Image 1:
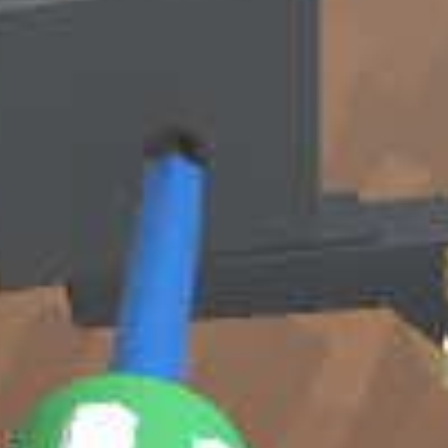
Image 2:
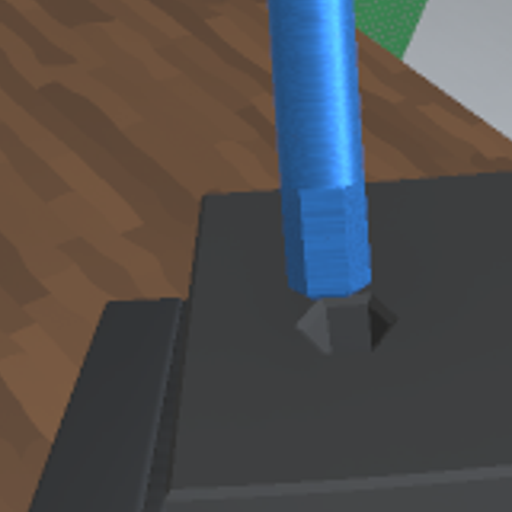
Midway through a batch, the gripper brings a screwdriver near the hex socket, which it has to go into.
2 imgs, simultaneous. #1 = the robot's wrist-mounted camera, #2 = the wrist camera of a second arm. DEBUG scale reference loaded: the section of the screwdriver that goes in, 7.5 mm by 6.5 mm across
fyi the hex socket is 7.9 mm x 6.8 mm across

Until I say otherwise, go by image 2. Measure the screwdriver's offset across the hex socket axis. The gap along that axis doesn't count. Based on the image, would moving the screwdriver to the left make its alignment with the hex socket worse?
Yes
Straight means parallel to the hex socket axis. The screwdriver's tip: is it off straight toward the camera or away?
Toward, by 21°.
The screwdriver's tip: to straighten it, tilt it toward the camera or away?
Away, by 21°.
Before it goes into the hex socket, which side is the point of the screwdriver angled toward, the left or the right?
It's angled toward the left.
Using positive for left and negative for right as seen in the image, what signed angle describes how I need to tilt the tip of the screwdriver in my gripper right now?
-2°
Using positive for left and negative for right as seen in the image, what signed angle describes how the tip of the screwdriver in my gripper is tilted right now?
2°
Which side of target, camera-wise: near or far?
Far.
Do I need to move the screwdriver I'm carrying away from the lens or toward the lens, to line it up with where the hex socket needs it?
I need to move it toward the lens.
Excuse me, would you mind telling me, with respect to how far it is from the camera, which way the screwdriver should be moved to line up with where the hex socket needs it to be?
Nearer the camera
